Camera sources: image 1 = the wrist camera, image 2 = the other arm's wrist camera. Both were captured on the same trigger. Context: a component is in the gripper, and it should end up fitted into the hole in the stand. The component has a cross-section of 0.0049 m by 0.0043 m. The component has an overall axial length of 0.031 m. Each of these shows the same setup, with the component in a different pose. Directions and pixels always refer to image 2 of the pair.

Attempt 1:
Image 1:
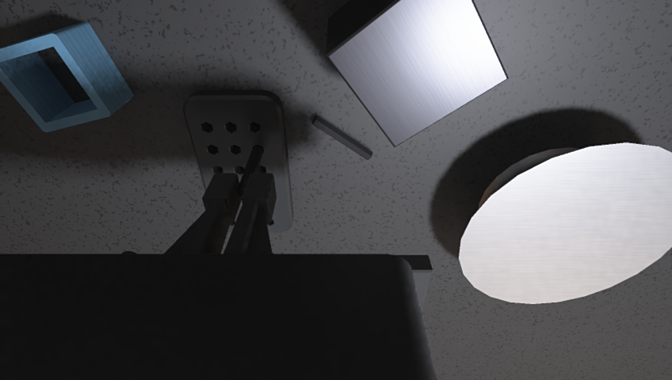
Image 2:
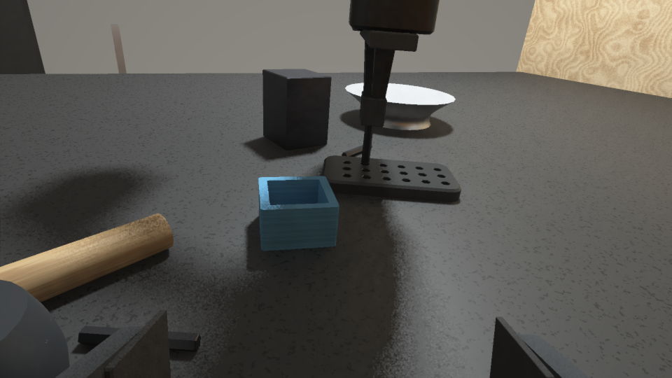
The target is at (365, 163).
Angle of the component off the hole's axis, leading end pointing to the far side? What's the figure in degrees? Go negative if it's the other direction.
0.0
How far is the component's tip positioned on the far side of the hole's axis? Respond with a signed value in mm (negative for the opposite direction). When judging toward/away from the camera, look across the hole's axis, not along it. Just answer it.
0.0
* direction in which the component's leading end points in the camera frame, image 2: [-0.07, 0.90, 0.42]

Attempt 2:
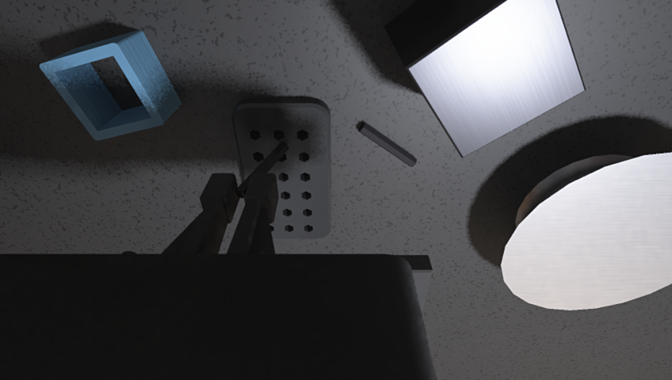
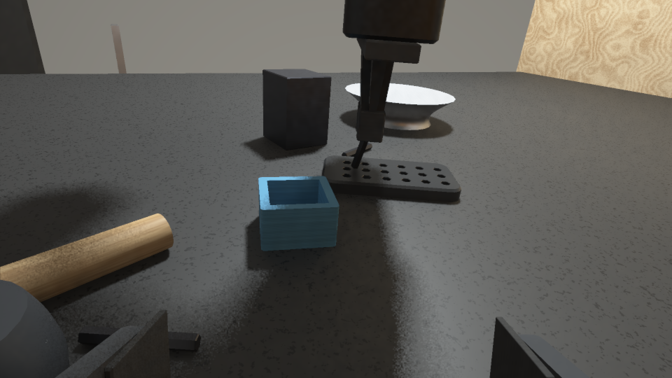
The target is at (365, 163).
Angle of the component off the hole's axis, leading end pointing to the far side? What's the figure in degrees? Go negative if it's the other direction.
26.4
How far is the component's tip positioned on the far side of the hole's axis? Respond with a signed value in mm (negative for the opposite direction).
-8.2
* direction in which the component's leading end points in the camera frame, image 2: [-0.21, 0.59, 0.78]

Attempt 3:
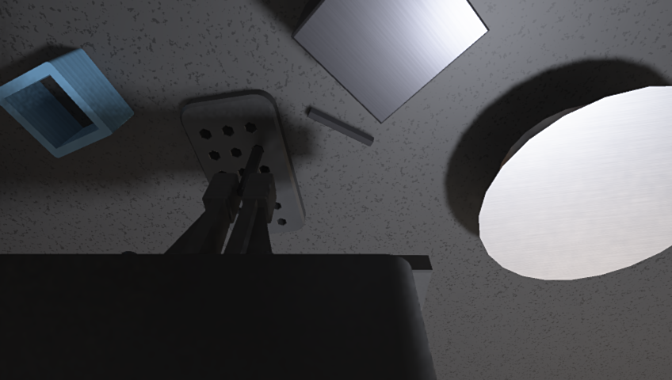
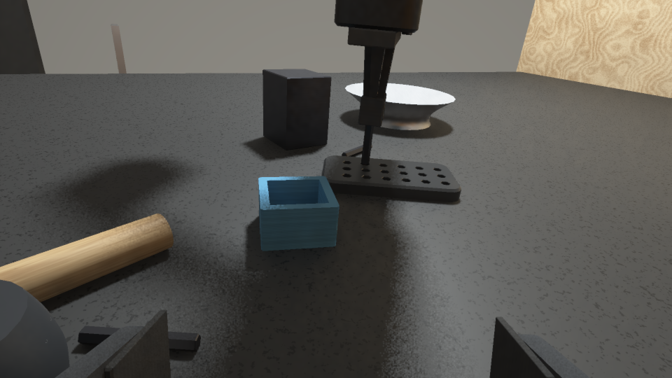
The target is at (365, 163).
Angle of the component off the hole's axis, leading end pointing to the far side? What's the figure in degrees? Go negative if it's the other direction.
-0.3
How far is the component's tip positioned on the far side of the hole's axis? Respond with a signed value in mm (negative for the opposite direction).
0.1
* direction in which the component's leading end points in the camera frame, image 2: [-0.08, 0.90, 0.42]

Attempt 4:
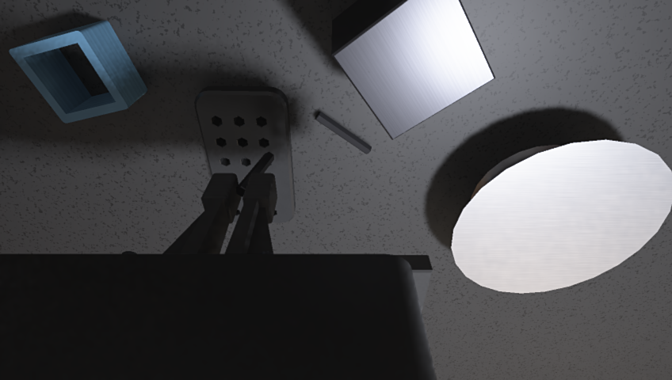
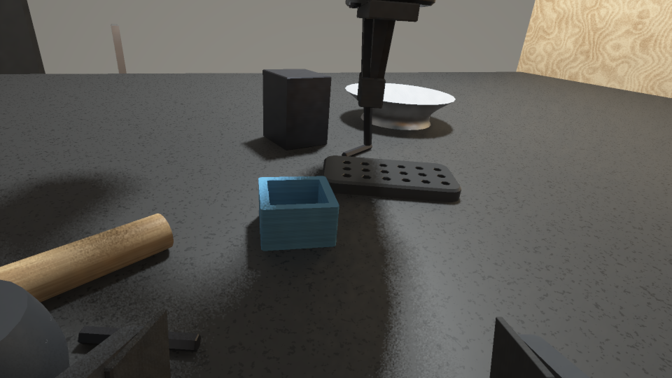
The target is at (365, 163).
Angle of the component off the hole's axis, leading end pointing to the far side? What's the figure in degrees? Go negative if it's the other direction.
10.7
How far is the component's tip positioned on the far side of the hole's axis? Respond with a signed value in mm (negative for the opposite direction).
4.3
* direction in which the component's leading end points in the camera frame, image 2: [0.04, 0.82, 0.57]

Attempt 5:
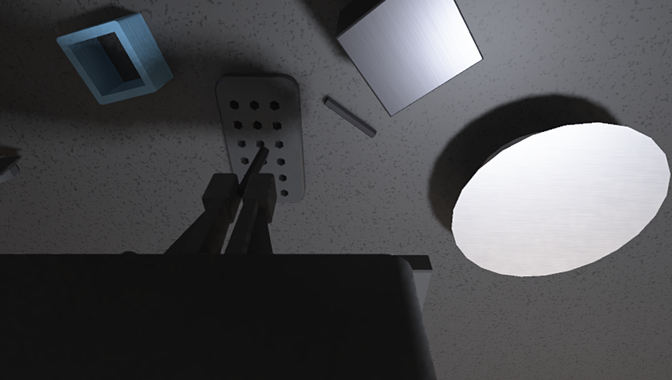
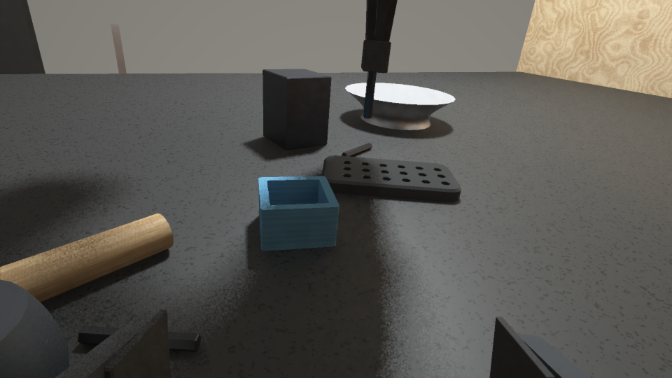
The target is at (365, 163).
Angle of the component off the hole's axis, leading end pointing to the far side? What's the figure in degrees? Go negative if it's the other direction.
3.2
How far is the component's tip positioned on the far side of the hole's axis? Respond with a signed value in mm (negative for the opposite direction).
-0.2
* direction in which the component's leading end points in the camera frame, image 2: [-0.06, 0.88, 0.47]
